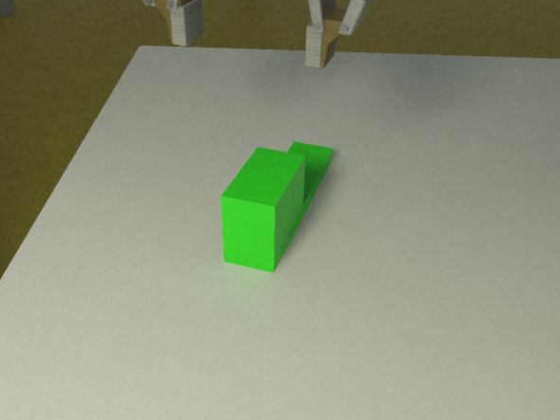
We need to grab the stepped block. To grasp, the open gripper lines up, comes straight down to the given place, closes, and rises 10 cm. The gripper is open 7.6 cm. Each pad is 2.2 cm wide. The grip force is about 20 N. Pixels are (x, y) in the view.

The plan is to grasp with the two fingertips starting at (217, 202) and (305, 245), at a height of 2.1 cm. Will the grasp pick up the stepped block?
Yes.
